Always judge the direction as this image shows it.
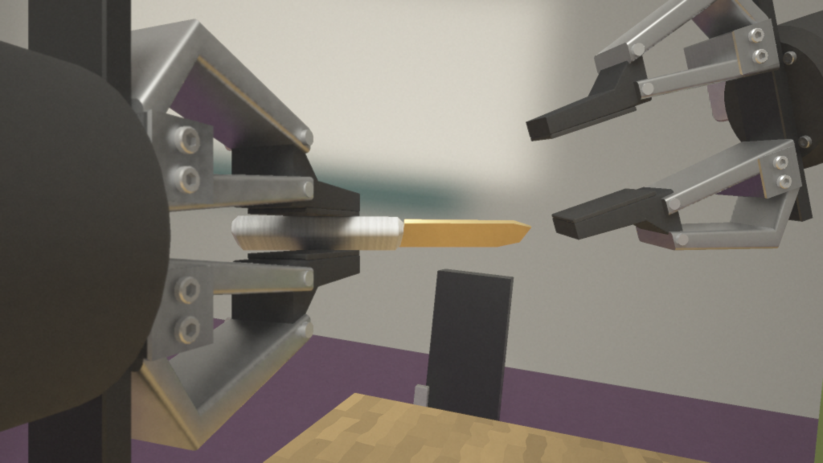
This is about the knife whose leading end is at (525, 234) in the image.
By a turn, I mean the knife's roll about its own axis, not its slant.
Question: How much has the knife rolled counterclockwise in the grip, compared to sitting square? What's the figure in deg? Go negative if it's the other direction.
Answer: 24

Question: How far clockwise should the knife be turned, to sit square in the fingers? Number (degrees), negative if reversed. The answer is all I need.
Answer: 24
